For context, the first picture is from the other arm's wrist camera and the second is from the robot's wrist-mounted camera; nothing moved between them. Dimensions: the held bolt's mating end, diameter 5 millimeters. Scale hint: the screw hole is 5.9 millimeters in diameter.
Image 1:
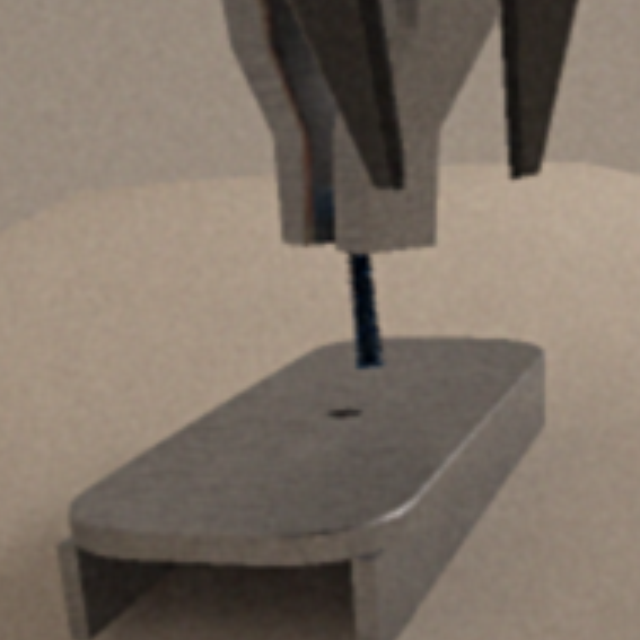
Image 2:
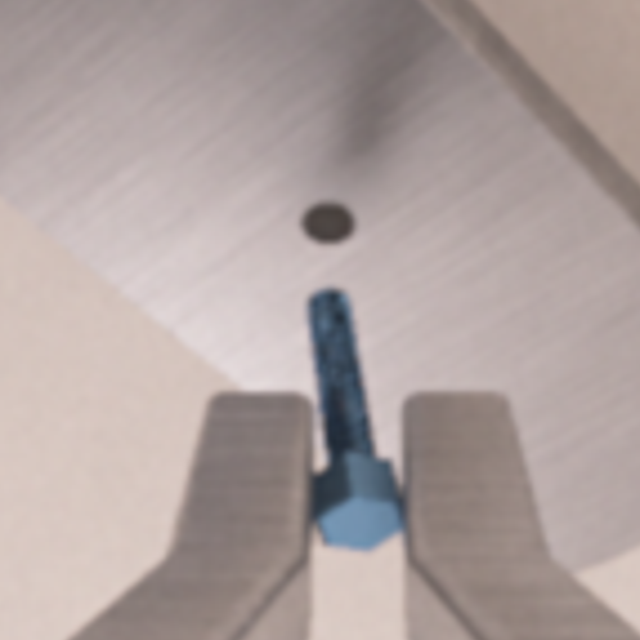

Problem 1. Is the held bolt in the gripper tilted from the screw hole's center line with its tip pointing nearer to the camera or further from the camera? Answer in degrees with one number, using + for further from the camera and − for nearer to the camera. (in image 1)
-6.0
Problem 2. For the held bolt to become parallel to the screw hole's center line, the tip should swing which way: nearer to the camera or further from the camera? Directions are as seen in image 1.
Further
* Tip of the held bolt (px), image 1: (370, 366)
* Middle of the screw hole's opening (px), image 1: (344, 413)
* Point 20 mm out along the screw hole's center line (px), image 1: (338, 292)
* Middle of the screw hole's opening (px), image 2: (328, 223)
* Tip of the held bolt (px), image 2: (328, 303)
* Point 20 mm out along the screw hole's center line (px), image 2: (325, 351)
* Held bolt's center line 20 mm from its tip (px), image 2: (349, 443)
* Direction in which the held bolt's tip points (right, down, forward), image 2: [-0.11, -0.63, 0.77]
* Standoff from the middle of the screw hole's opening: 6.9 mm
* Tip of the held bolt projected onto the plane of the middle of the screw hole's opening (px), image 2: (329, 262)
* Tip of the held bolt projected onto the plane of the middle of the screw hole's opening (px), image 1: (371, 407)
